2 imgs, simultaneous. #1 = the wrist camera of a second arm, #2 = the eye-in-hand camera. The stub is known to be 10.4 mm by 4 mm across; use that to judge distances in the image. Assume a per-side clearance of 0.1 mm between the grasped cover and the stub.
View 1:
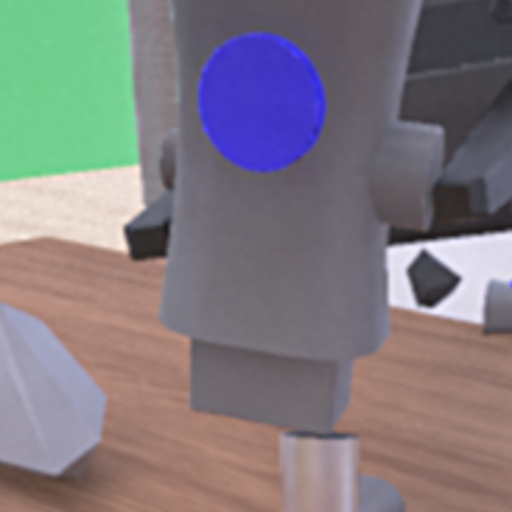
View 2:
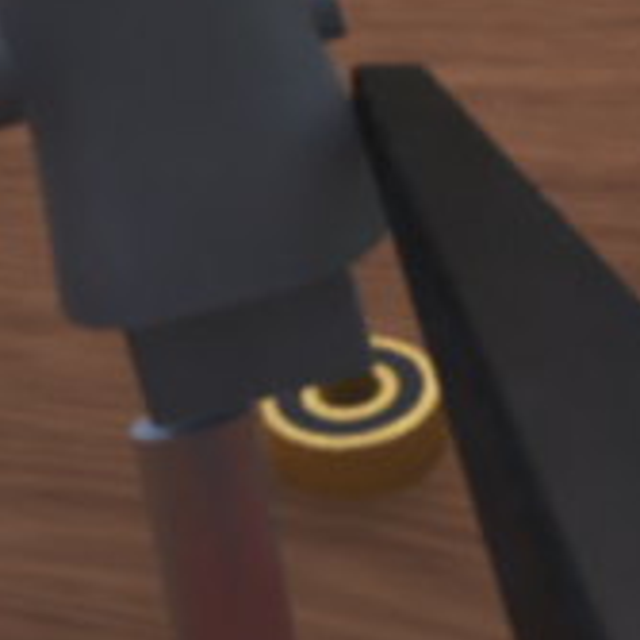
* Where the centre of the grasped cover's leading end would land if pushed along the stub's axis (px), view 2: (266, 397)
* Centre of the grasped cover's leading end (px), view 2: (260, 361)
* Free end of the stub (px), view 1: (320, 434)

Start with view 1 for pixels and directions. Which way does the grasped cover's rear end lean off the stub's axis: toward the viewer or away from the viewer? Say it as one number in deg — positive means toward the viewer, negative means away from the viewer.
+8.4

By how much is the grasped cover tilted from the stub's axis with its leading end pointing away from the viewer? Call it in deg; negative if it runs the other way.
+8.4
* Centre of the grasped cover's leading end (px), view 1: (271, 407)
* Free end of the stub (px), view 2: (192, 417)

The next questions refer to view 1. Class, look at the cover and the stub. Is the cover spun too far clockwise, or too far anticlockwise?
clockwise
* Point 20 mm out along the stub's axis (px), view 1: (320, 276)
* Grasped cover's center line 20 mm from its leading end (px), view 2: (193, 136)

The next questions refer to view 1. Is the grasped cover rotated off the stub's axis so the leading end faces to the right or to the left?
Left

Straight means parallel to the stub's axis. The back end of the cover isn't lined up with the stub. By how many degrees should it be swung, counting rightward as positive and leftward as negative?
-4.4°
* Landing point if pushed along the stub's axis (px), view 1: (271, 433)

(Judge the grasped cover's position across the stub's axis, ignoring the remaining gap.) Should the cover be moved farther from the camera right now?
No

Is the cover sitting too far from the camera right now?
Yes

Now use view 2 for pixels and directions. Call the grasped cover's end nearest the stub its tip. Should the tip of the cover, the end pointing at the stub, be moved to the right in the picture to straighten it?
No

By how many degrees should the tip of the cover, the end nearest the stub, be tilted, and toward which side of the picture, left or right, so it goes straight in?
6.0° to the left
